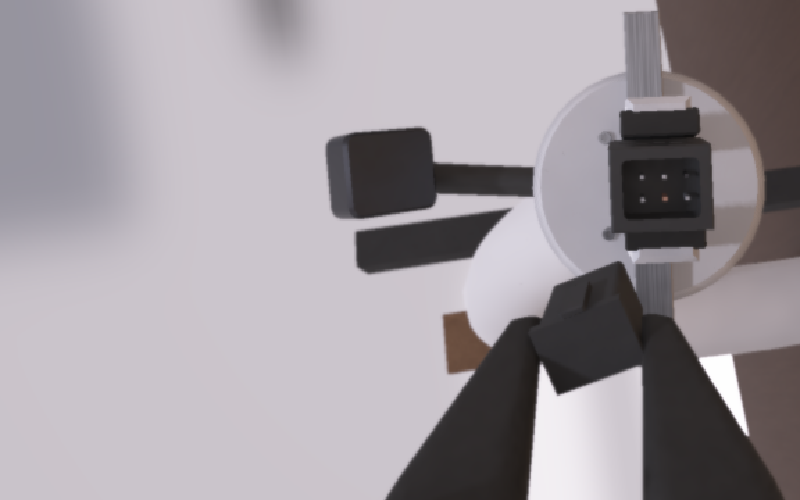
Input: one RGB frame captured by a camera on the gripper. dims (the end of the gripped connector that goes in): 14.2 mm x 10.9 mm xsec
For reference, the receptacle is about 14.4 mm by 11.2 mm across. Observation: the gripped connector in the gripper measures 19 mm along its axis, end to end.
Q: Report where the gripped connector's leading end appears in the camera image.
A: [598, 299]
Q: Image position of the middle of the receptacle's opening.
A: [661, 188]
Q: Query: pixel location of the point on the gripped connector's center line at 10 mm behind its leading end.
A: [593, 322]
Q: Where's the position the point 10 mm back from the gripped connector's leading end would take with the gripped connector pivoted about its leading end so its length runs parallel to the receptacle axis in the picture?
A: [595, 315]
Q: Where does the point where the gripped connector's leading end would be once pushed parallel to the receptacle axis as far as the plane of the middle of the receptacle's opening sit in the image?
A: [598, 297]
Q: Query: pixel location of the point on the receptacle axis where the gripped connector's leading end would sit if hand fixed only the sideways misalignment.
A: [661, 189]
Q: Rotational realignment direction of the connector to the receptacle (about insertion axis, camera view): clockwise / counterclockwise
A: clockwise
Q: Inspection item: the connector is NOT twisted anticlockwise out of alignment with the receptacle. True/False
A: False
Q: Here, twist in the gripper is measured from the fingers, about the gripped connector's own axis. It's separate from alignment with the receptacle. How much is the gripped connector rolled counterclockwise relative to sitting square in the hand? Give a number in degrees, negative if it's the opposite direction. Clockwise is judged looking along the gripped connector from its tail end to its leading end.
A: 20
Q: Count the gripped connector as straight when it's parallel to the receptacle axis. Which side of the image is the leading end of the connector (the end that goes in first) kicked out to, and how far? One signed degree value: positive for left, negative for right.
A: -3°
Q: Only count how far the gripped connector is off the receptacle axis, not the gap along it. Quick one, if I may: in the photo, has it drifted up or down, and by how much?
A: Down, 20 mm
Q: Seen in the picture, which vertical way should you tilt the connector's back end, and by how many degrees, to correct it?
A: Up, 7°
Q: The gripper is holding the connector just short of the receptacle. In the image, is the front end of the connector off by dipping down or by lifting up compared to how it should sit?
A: up
